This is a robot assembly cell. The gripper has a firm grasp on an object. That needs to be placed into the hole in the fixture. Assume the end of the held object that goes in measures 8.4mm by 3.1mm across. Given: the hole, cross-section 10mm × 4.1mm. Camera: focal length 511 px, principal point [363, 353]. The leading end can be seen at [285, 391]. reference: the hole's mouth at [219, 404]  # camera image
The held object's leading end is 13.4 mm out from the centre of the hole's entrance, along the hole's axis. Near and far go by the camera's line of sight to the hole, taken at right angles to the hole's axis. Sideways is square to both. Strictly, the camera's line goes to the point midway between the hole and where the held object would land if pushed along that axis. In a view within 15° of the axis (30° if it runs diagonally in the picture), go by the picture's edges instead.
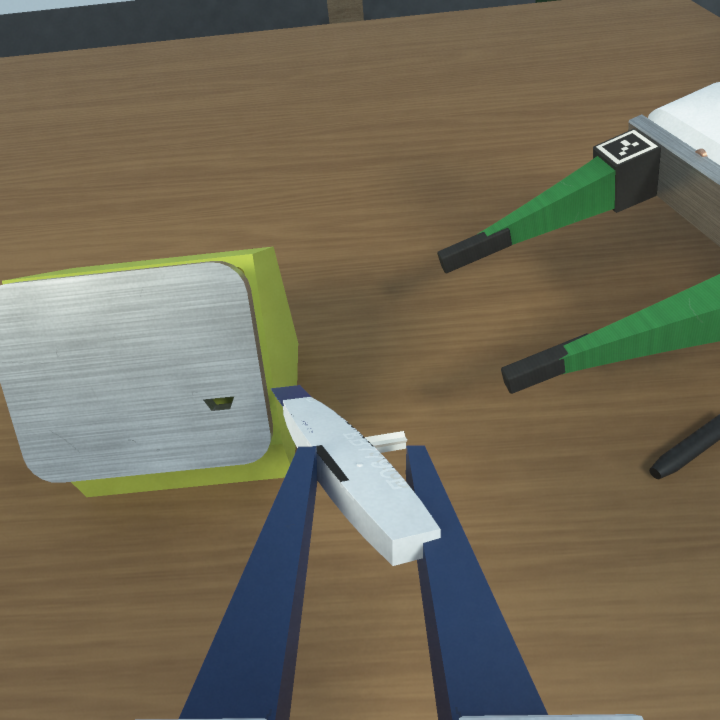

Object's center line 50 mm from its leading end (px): [342, 459]
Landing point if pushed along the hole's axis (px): [291, 377]
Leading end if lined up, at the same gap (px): [207, 420]
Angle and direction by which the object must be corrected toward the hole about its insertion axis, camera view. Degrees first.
5.6° counterclockwise
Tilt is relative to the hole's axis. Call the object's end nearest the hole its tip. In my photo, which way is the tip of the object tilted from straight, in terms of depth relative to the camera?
Away from the camera
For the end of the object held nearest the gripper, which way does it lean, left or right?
right
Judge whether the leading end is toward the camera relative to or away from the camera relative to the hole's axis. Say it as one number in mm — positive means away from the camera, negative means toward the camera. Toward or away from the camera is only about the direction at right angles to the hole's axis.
-19
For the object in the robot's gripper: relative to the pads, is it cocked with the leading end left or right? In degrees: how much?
Left, 20.8 deg
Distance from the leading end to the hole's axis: 24 mm
